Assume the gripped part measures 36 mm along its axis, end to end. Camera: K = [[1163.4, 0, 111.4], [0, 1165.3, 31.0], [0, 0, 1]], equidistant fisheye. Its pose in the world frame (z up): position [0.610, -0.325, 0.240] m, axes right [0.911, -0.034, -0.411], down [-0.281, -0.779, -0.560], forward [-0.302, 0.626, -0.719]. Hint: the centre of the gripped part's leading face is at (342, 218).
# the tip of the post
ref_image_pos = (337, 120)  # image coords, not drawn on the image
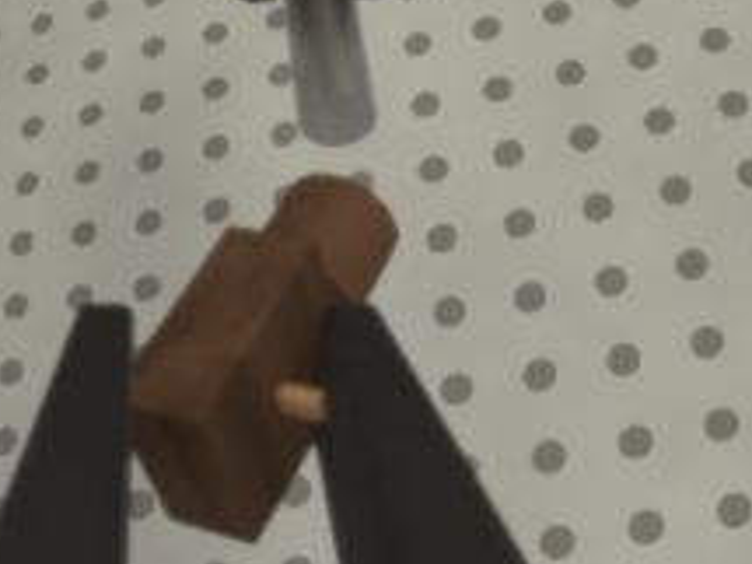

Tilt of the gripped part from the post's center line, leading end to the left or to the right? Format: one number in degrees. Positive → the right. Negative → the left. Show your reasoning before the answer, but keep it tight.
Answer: Leading end at (342, 218)
30 mm back along its center line: (213, 430)
If it were straight, that would be at (370, 470)
The difference has a component of 151.4 px to the left
At about 10.72 px/mm, that's 151.4 / 10.72 = 14.1 mm
Its back end leans asin(14.1 / 30) = 28° that way, so its leading end points to the right
Answer: 28
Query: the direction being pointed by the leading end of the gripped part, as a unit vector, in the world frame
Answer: [0.43, 0.82, -0.36]
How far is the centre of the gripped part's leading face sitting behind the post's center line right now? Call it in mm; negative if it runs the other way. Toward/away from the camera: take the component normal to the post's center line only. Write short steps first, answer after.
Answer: Leading end at (342, 218), post at (337, 120)
Gap along the axis ≈ 12.6 mm
Pushed straight on, it lands at (331, 132)
Its miss has a component of 10.6 px away from the viewer
Scale that way ≈ 5.77 px/mm
Offset = 10.6 / 5.77 = 1.8 mm
Answer: 1.8
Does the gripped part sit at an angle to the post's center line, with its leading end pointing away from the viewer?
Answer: Yes
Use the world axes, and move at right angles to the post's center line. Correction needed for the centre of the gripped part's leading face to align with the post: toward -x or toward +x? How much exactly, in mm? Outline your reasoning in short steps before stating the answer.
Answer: Move to the right ≈ 0.9 mm, along [0.98, -0.03, -0.19]
Move away from the viewer ≈ -1.8 mm, along [-0.19, -0.15, -0.97]
x: 0.9 × 0.98 + -1.8 × -0.19 = 1.2 mm
Answer: +x, 1.2 mm
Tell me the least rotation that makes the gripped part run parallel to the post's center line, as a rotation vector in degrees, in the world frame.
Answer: [14, 4, 26]
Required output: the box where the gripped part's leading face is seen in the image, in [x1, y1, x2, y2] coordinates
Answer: [287, 171, 399, 262]
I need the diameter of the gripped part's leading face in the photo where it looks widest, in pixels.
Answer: 122 px
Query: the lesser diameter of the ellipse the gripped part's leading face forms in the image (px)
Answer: 78 px
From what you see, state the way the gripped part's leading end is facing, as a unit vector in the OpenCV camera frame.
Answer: [0.52, -0.56, 0.65]
